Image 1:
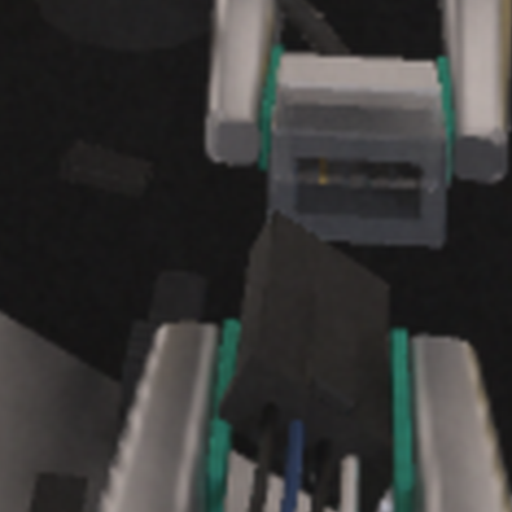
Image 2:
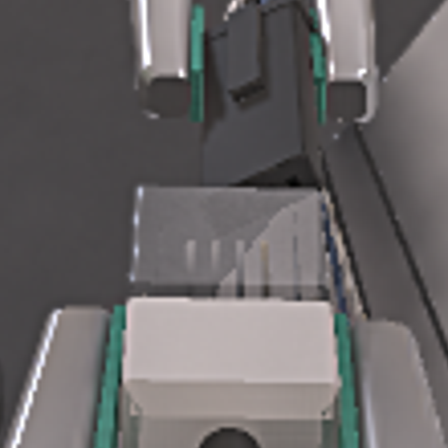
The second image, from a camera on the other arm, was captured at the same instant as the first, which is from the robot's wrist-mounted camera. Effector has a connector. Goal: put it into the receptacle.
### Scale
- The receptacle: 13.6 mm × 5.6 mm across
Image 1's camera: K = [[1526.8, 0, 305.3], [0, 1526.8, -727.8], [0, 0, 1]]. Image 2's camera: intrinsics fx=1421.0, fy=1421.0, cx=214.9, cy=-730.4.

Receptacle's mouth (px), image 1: [358, 188]
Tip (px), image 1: [318, 267]
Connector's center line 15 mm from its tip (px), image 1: [314, 350]
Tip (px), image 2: [261, 197]
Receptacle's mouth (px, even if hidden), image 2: [227, 233]
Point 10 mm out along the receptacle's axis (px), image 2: [226, 160]
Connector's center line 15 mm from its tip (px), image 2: [258, 100]
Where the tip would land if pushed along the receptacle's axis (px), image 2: [264, 266]
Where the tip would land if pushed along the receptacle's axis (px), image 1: [319, 223]

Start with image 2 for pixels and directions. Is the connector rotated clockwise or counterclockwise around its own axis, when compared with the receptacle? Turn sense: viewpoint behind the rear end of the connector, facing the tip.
Clockwise

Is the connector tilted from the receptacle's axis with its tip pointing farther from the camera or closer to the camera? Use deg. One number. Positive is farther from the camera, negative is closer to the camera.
0

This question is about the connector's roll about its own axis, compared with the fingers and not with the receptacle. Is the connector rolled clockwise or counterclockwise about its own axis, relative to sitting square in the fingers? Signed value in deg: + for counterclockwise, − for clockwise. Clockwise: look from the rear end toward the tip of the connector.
-29

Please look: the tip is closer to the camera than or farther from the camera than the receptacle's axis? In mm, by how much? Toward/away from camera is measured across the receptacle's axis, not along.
3.8 mm farther

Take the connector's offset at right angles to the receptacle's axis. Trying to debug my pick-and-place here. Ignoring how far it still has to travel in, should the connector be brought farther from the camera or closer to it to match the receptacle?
Closer

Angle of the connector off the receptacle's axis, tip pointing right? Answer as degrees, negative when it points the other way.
0

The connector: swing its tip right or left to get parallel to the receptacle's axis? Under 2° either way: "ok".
ok
